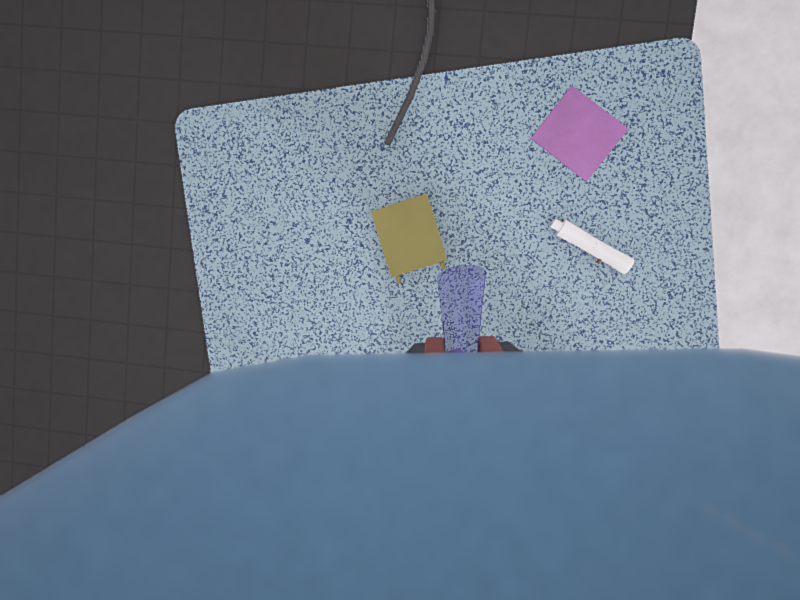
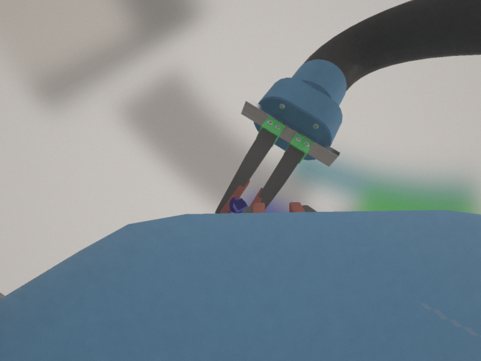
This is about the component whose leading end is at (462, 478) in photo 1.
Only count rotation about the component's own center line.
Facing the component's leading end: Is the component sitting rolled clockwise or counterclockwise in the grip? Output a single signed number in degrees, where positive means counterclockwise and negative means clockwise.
-28

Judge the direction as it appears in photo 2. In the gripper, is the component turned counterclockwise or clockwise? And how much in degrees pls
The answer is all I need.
28° clockwise

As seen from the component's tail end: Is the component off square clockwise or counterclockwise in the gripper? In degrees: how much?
28° counterclockwise
